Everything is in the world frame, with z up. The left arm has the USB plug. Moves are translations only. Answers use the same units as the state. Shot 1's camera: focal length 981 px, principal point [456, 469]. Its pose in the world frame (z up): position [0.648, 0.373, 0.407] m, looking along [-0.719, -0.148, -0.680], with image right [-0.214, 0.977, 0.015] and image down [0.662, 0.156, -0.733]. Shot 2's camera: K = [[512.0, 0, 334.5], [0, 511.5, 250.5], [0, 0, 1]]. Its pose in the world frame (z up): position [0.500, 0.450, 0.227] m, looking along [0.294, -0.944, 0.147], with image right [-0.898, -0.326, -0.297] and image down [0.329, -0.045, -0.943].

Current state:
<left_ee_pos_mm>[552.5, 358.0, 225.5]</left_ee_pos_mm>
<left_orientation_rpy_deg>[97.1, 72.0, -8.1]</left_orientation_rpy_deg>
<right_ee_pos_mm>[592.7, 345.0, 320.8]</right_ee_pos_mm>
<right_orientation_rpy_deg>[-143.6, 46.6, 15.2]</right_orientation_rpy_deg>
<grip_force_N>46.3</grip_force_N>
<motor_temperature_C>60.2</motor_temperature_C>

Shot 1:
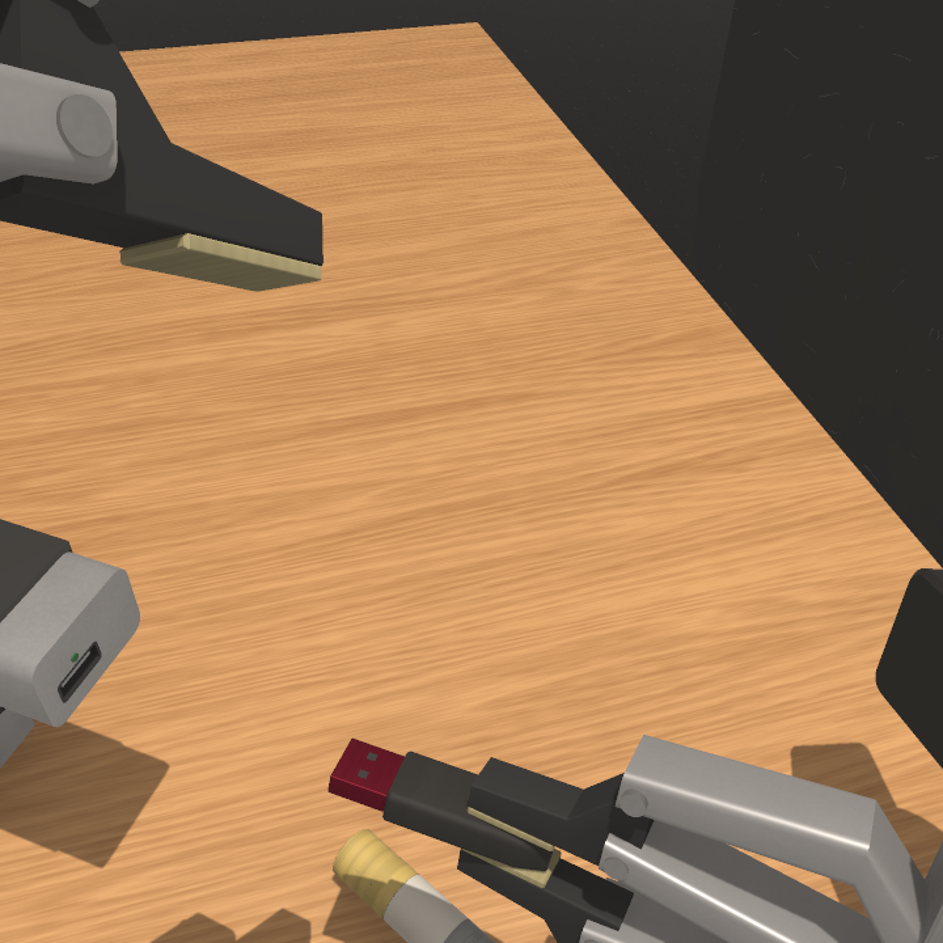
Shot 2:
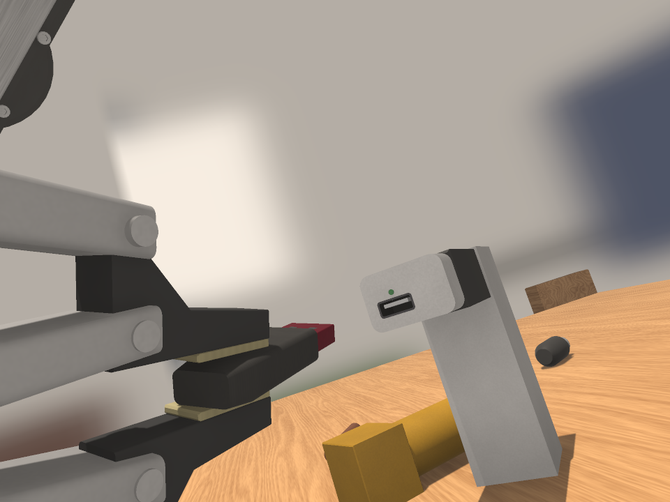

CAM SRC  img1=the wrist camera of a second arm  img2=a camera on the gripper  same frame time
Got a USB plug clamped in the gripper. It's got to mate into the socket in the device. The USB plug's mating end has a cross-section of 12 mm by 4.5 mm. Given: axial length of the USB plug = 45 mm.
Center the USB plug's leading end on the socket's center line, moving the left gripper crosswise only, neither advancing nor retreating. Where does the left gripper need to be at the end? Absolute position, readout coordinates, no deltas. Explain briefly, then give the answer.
Now at [552.5, 358.0, 225.5]
Move by [0.5, -0.1, 0.6]
x: 552.5 + 0.5 = 553.0
y: 358.0 - 0.1 = 357.9
z: 225.5 + 0.6 = 226.1
=> [553.0, 357.9, 226.1]
